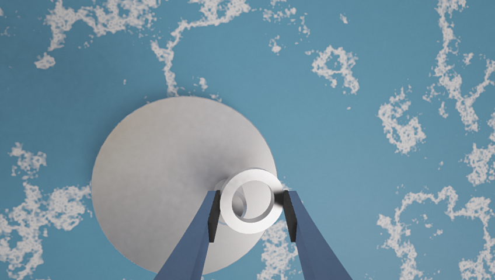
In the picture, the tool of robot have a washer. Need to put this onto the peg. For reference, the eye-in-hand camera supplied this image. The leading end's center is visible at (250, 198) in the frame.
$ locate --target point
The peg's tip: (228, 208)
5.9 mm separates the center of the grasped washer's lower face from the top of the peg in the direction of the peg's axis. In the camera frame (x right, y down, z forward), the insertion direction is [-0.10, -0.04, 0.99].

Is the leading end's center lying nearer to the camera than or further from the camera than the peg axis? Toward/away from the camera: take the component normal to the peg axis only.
Nearer

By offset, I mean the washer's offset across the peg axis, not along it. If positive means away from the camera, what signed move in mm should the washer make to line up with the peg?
+5.2 mm
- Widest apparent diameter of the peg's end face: 31 px
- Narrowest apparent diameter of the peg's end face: 30 px
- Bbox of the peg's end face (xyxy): [213, 193, 243, 223]
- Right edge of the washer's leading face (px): (280, 191)
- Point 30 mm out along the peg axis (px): (228, 231)
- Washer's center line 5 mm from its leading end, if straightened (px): (251, 201)
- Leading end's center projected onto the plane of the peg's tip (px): (249, 195)
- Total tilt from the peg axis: 10 deg
